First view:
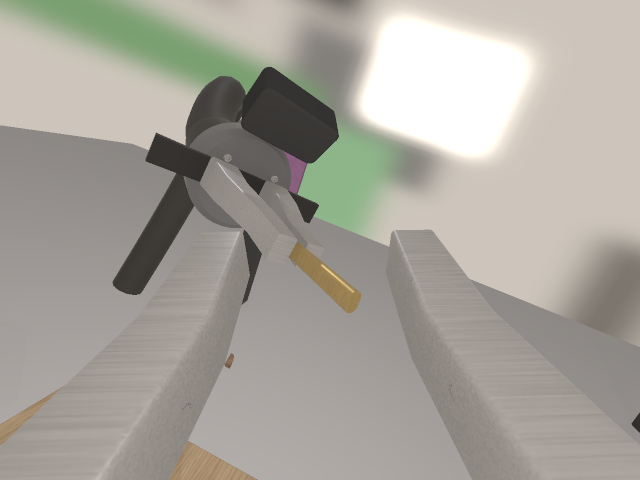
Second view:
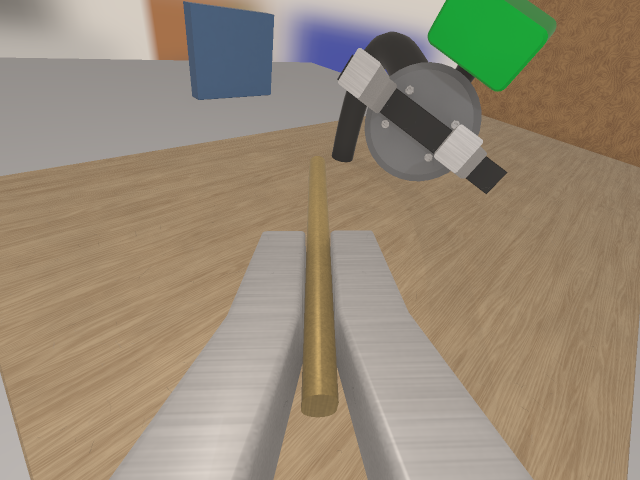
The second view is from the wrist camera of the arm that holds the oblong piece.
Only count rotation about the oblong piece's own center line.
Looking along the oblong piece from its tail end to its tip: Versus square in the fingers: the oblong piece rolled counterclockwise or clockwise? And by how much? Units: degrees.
Clockwise, 4.6 deg
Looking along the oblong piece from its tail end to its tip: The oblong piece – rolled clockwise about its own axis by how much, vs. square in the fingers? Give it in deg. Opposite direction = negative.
4.6
